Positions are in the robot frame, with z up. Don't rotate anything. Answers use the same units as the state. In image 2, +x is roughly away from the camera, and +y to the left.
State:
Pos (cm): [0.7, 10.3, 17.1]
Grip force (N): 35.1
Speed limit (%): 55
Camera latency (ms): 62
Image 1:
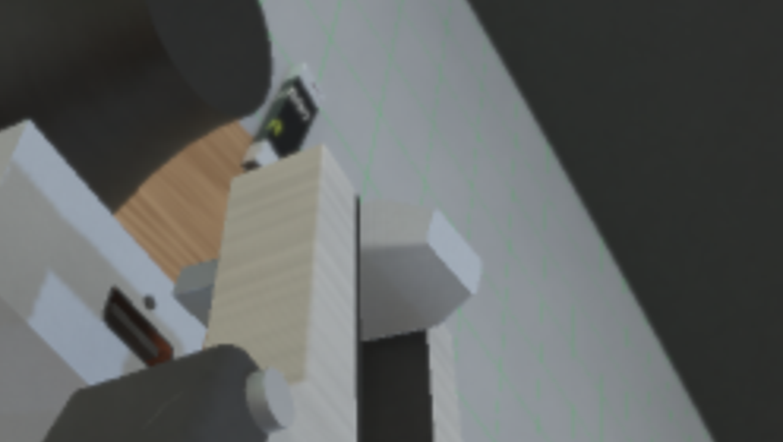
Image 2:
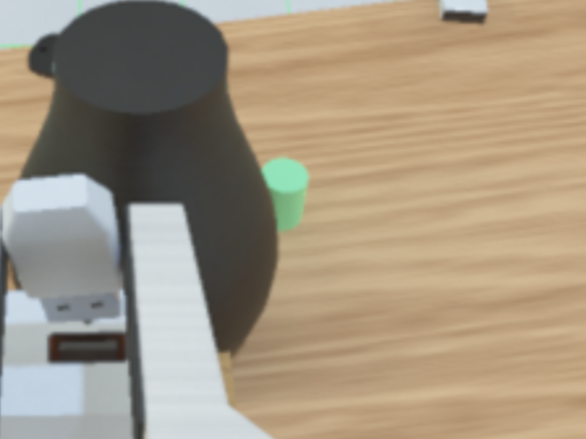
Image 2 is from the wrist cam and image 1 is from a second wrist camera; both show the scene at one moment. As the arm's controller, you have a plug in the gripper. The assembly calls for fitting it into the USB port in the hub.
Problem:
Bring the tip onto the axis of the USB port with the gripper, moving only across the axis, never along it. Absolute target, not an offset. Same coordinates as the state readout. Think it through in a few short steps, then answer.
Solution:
Now at [0.7, 10.3, 17.1]
Move by [-0.1, 0.0, 0.0]
x: 0.7 - 0.1 = 0.6
y: 10.3 + 0.0 = 10.3
z: 17.1 + 0.0 = 17.1
So: [0.6, 10.3, 17.1]
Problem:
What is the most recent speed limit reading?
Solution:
55%
